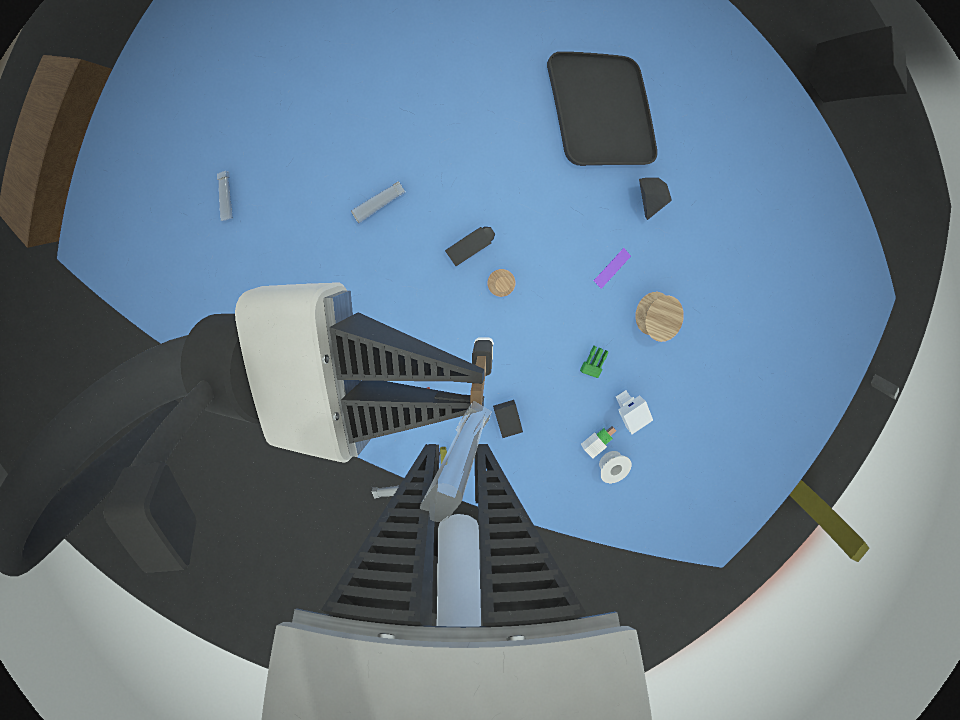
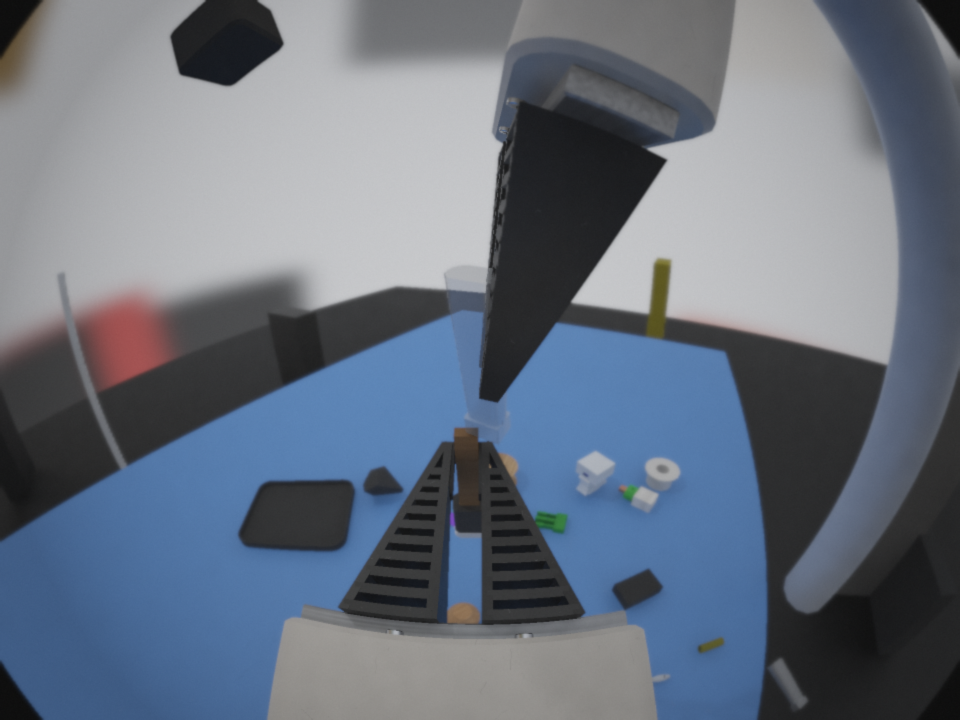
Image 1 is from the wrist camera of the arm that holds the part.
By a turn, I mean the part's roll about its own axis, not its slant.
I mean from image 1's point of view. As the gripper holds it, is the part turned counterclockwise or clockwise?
Clockwise

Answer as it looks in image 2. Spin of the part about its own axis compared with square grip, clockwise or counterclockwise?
Clockwise
